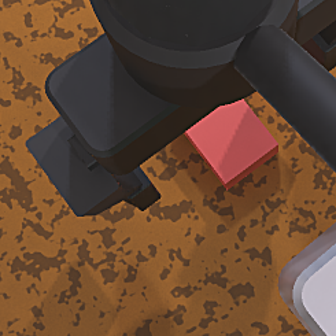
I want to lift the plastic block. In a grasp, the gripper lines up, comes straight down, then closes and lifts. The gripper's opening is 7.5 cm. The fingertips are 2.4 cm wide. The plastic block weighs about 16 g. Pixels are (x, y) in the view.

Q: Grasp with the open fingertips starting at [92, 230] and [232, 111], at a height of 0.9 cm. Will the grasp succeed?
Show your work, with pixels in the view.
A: Way in: a finger hits the plastic block at [254, 128].
Answer: No.
